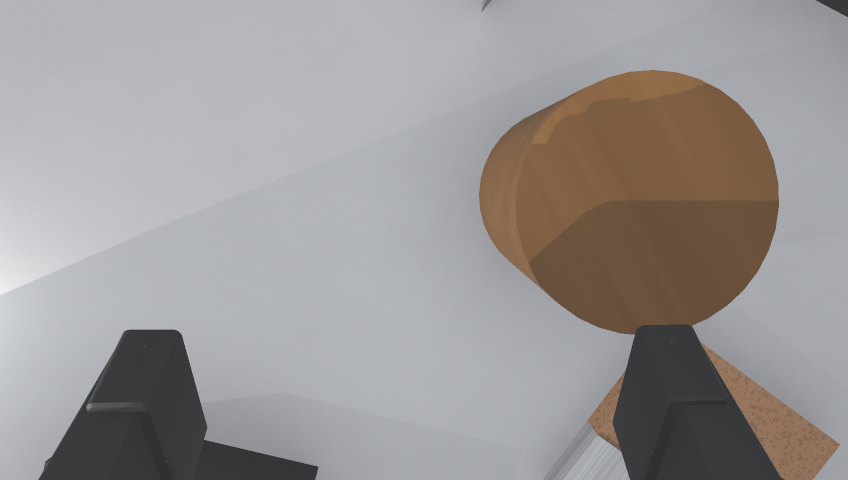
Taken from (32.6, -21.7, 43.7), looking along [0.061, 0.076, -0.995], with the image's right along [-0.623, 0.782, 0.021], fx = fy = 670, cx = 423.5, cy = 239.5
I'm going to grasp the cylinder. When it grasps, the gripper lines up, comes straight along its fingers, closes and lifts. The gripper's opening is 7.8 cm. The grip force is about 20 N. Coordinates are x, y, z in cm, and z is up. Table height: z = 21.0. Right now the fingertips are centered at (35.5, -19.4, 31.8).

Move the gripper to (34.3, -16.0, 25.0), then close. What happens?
The fingers miss it, and close on air.

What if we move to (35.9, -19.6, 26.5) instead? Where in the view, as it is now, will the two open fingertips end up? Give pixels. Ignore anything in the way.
(244, 327) and (543, 324)

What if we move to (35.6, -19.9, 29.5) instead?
(208, 337) and (569, 334)
